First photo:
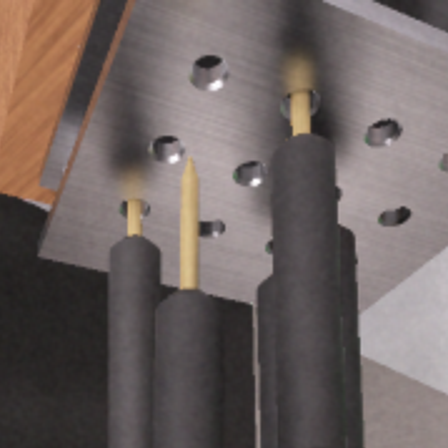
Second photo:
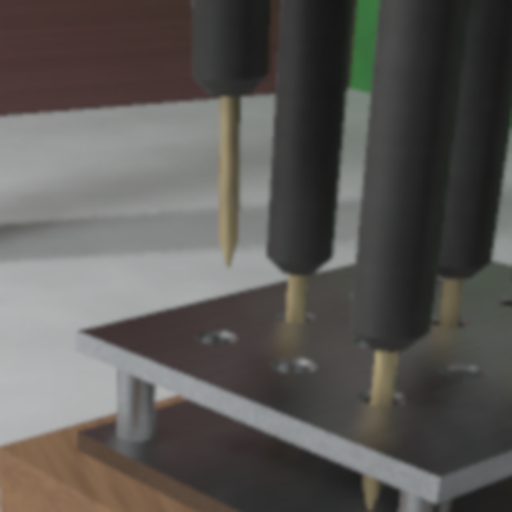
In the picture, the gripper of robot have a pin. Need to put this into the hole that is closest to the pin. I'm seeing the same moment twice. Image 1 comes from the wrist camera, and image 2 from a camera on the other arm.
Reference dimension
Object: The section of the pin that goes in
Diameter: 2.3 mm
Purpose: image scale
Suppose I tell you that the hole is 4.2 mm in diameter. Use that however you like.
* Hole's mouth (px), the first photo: (208, 73)
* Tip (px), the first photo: (190, 156)
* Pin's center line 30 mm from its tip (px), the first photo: (188, 379)
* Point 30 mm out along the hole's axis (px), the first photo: (212, 298)
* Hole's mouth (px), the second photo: (216, 337)
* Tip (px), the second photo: (228, 268)
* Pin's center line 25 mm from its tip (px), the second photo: (230, 39)
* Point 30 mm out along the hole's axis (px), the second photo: (226, 79)
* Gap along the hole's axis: 9.5 mm
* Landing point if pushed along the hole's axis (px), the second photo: (225, 345)
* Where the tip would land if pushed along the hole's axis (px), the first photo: (189, 89)

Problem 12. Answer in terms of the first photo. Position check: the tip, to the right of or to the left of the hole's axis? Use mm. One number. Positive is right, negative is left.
-2.5

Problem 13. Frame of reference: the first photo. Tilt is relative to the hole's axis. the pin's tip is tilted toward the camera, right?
no

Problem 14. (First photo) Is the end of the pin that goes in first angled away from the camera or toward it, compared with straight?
away

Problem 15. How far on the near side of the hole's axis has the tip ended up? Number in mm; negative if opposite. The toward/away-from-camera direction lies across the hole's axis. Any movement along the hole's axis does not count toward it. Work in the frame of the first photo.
-2.2
